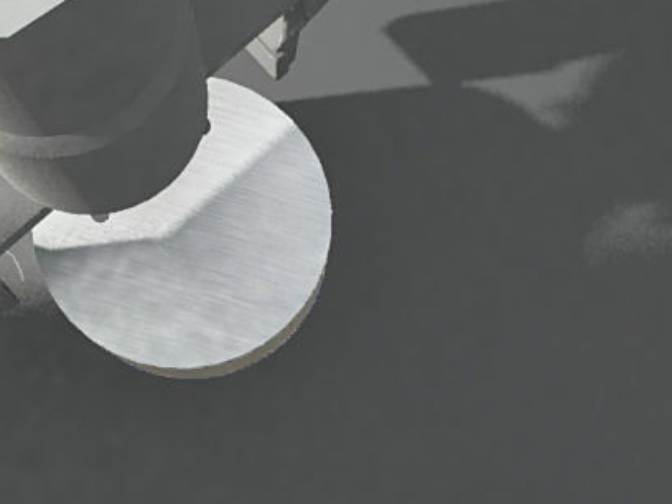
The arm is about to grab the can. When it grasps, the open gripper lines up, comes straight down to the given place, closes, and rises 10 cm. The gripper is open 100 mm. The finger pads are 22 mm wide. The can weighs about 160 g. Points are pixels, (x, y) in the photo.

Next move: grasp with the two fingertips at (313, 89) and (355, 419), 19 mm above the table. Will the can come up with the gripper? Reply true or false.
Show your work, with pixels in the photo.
Way in: clear.
The fingers overlap it by 16 mm from their tips.
They meet a corner or a slope.
That's too steep for friction to hold.
Answer: false
